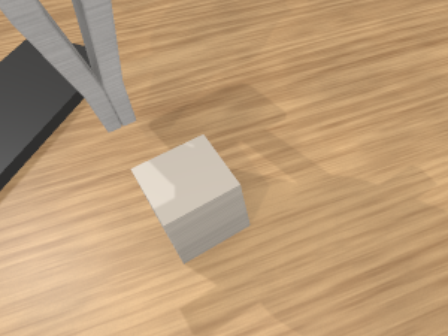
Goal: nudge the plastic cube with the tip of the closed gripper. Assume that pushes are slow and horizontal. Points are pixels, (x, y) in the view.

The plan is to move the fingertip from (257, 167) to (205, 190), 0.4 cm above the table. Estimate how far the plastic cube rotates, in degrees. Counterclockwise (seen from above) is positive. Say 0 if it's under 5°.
11
